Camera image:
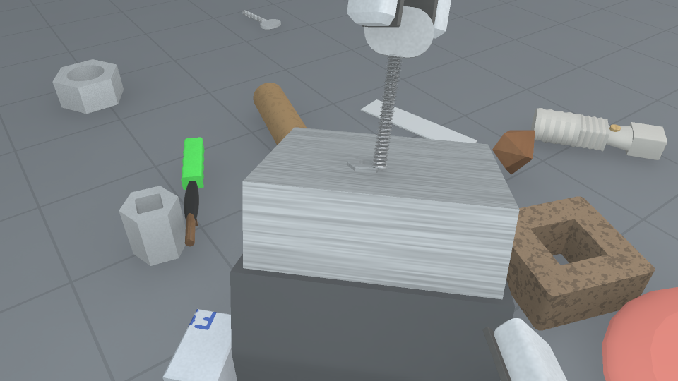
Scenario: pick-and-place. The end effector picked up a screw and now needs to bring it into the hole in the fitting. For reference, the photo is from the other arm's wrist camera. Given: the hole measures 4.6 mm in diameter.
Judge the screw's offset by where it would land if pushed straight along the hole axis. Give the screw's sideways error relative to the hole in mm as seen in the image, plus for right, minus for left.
+3.2 mm
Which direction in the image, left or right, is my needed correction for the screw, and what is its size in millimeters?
Left, 3.2 mm
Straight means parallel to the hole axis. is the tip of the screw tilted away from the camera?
no
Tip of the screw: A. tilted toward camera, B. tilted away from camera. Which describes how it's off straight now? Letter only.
A
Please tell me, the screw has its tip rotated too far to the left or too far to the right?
Too far to the left.
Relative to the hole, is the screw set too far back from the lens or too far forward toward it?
Too far forward toward the lens, 5.5 mm.
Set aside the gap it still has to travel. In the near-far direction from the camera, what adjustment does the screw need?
Move it farther from the camera.
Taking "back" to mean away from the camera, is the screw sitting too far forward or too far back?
too far forward
